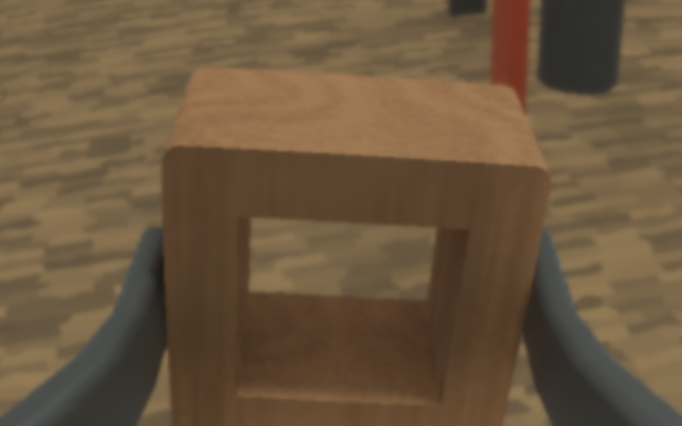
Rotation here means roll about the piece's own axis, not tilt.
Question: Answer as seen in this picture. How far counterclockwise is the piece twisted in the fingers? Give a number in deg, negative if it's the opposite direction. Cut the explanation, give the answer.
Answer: -4
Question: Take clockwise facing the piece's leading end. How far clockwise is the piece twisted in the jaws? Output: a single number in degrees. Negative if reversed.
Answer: -4
